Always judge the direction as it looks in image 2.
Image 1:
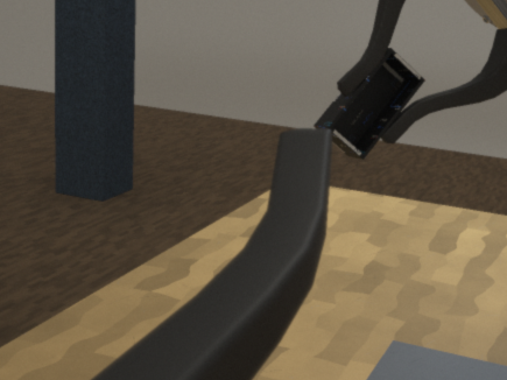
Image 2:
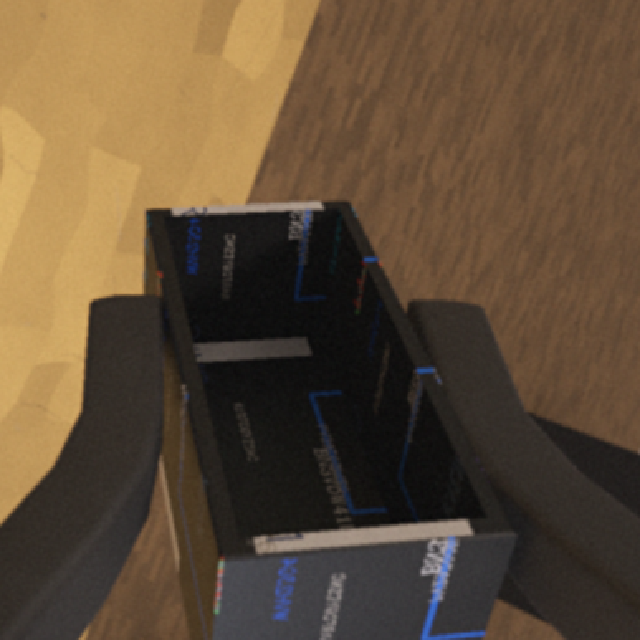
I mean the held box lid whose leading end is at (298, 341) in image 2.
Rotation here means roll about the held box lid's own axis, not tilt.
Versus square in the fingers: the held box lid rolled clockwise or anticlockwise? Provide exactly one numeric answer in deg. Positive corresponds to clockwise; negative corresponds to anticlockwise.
-7
